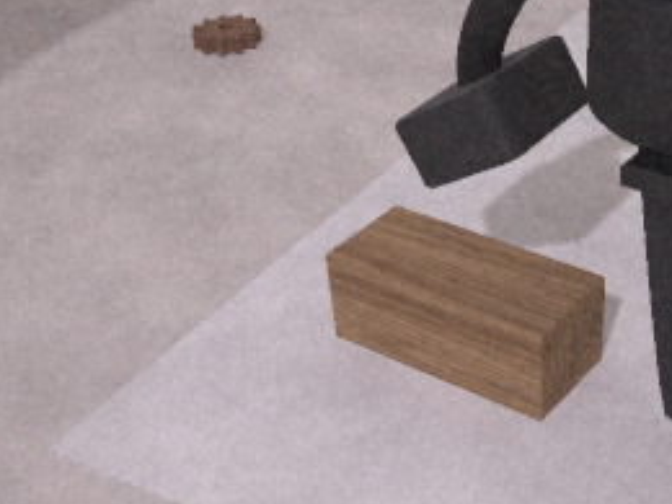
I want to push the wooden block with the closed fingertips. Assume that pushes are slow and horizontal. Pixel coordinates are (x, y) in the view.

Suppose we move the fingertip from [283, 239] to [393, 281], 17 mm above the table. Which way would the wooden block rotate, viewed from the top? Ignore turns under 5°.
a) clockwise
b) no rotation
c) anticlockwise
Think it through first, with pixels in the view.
In the view, it goes mostly right.
The center of mass is at [464, 307].
The push's line passes through the center of mass.
Pushing right, through the center of mass, slides it with almost no turn.
Answer: b
